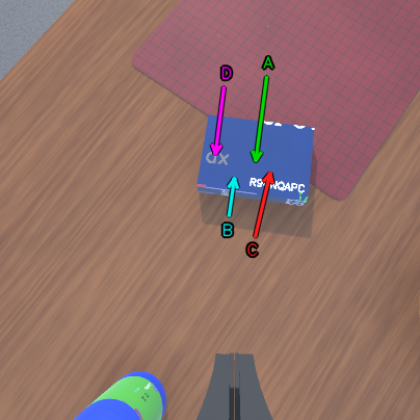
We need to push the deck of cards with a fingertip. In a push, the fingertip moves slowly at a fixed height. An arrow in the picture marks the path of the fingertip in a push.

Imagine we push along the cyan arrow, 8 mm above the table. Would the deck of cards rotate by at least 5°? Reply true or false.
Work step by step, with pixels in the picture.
The push goes from [229, 215] to [234, 178].
In the picture, it goes mostly up.
The center of mass is at [255, 160].
The push's line passes left of the center of mass.
Pushing up, left of the center of mass, turns it clockwise.
Answer: true
